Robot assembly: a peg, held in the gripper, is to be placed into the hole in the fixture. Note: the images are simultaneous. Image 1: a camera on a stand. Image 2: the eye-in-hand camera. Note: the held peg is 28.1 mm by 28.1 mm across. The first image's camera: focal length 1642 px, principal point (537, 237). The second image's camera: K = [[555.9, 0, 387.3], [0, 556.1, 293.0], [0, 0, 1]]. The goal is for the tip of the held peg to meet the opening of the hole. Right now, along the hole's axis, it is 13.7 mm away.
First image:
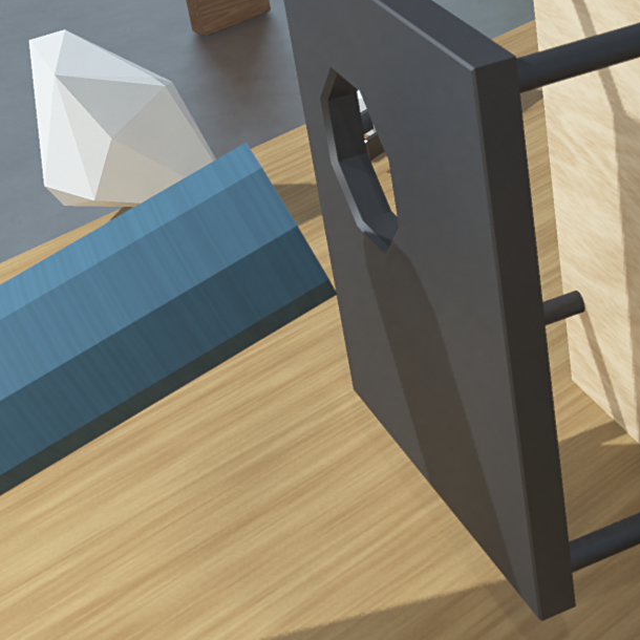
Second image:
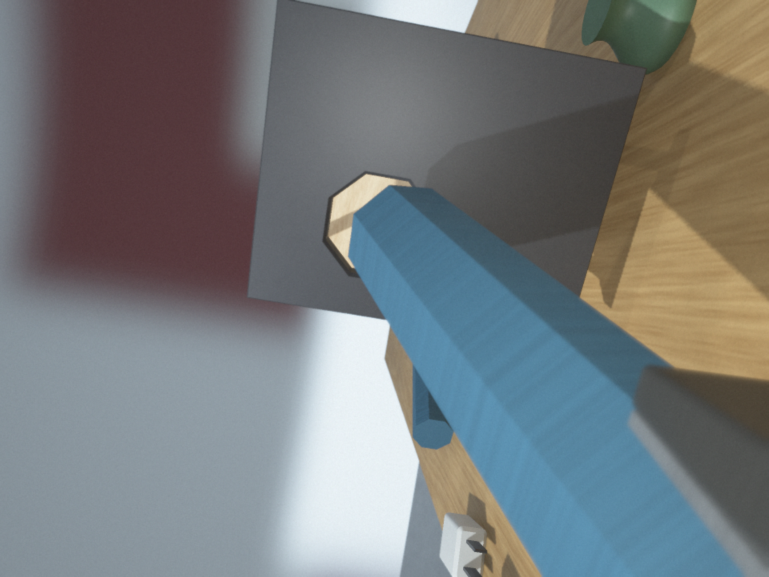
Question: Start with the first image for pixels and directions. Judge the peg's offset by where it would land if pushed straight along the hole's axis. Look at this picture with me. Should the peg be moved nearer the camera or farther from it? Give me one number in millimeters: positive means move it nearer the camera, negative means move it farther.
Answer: +2 mm

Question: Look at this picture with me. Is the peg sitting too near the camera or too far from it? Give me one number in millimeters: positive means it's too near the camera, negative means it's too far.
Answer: -2 mm

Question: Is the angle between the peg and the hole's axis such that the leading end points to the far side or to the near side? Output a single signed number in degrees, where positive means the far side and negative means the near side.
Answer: -13

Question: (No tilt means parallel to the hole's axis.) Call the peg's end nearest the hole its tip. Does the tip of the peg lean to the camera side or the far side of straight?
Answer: It leans to the camera side, by 13°.

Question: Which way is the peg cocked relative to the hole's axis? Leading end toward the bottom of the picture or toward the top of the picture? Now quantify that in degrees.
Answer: 13 degrees up

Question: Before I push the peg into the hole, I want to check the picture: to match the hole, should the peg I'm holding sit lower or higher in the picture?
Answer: higher

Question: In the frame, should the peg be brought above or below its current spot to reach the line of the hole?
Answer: Above
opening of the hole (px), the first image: (358, 161)
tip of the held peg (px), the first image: (292, 219)
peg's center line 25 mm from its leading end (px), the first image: (163, 294)
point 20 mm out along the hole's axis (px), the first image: (248, 194)
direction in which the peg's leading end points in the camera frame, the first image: [0.85, -0.51, 0.13]
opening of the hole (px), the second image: (378, 228)
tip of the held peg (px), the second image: (401, 238)
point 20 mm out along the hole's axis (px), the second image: (377, 244)
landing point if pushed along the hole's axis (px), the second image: (400, 228)
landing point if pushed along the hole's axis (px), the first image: (366, 195)

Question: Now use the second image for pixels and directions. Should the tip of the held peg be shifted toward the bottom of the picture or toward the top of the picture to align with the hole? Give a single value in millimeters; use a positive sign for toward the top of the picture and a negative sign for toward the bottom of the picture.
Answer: 0

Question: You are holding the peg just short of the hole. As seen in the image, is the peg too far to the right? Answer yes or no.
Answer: Yes

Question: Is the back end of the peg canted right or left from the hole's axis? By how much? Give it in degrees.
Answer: 16 degrees right

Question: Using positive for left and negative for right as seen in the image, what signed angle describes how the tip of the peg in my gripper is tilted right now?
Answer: 16°
